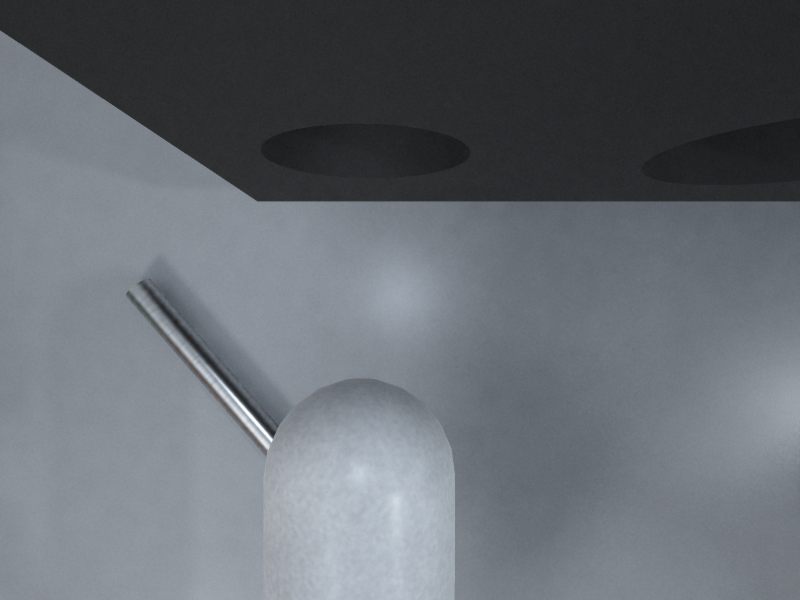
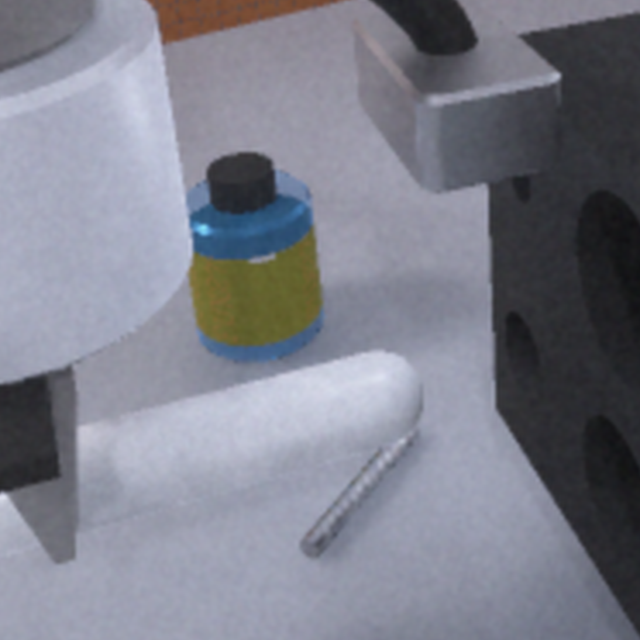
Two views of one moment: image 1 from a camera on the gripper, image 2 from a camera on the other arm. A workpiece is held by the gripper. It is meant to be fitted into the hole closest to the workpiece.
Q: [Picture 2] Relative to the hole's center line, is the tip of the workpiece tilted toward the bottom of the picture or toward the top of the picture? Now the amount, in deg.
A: 0 degrees

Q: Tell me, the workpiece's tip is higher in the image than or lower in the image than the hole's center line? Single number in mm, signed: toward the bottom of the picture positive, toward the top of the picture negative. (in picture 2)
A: -0.1

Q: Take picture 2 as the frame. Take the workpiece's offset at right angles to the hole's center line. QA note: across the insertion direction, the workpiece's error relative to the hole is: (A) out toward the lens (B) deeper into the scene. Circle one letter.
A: B

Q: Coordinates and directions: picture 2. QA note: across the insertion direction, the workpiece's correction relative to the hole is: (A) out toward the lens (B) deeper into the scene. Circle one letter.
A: A
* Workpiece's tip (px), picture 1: [360, 381]
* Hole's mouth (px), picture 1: [366, 156]
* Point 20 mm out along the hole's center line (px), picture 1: [366, 310]
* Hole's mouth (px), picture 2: [523, 359]
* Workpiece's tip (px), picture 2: [420, 387]
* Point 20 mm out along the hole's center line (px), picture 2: [454, 378]
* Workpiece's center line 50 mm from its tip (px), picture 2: [232, 438]
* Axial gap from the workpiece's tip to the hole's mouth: 29.2 mm
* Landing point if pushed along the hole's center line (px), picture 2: [522, 359]
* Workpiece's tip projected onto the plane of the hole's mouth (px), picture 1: [360, 157]

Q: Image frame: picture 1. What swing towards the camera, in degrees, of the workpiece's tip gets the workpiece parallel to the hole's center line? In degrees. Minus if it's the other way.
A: 0
